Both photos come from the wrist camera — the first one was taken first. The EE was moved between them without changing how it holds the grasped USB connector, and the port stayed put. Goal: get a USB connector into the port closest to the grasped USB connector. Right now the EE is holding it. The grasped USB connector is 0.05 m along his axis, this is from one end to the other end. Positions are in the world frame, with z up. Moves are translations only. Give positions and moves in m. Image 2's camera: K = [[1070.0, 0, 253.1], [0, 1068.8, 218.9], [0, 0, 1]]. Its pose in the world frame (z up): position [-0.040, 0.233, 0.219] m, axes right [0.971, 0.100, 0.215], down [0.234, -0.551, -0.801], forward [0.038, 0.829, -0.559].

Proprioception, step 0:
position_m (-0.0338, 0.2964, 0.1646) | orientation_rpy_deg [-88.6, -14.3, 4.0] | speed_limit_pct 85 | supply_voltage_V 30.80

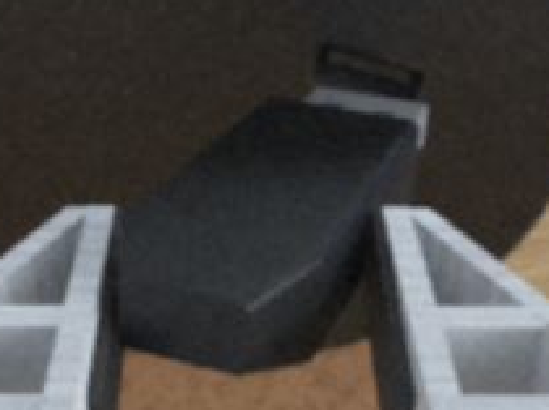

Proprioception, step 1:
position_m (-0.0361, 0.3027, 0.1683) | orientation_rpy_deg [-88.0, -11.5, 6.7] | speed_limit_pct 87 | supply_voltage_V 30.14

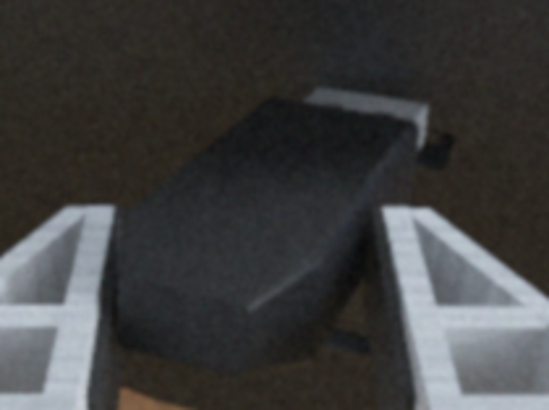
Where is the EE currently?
(-0.0361, 0.3027, 0.1683)

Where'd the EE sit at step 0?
(-0.0338, 0.2964, 0.1646)
